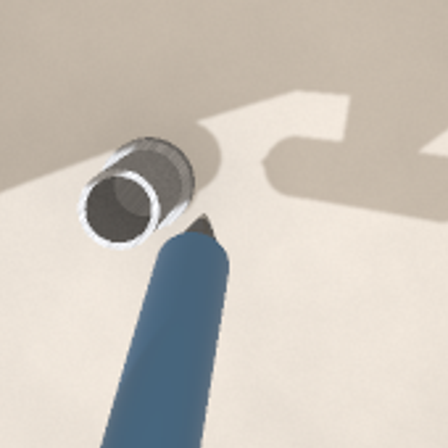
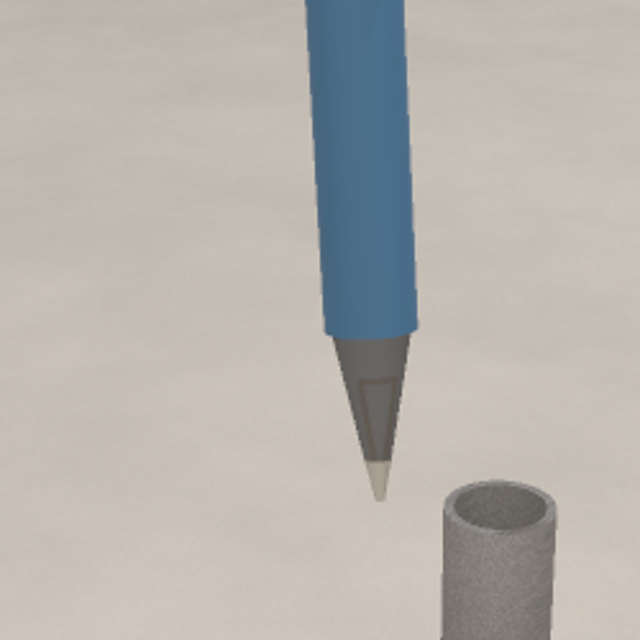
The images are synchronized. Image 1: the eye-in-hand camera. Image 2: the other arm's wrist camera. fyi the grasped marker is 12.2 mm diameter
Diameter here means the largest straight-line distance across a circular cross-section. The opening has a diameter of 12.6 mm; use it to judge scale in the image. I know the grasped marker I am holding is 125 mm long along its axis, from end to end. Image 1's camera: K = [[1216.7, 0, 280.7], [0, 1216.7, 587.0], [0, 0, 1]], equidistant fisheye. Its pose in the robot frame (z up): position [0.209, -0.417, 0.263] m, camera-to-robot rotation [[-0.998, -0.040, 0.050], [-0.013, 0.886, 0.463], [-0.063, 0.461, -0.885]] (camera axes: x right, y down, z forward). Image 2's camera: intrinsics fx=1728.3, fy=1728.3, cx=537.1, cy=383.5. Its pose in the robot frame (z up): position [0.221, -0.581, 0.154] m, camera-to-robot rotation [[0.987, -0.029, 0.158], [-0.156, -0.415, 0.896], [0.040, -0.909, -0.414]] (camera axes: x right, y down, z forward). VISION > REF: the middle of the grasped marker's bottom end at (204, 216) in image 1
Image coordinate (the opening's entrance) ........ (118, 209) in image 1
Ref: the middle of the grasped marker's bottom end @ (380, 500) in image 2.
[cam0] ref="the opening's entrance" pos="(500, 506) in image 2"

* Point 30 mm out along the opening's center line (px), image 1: (83, 241)
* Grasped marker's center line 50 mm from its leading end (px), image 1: (176, 337)
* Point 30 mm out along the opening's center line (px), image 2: (507, 299)
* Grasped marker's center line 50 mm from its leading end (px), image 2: (360, 122)
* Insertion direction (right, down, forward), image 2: [-0.04, 0.91, 0.41]
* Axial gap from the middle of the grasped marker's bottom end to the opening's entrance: 1.2 mm
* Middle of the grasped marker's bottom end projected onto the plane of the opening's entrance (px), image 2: (380, 507)
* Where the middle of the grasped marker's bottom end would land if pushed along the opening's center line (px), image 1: (205, 215)

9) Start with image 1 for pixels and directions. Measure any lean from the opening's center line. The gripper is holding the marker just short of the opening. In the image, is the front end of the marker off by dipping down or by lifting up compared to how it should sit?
up

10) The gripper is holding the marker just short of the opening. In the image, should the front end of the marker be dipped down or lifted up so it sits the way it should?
down

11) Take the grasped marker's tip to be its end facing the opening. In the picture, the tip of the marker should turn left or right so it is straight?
right

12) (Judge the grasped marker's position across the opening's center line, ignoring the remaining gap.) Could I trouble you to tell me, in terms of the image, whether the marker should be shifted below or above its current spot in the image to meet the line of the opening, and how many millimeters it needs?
Above, 1.2 mm

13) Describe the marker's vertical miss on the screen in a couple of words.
Too far down

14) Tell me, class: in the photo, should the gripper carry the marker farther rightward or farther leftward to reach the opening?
It should carry it farther leftward.

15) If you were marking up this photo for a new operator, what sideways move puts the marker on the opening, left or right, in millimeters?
Left, 16.1 mm

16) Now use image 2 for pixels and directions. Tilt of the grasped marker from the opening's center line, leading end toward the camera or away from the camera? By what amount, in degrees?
Toward, 10 degrees

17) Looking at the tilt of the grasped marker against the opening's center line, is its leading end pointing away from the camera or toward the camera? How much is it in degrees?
Toward, 10 degrees
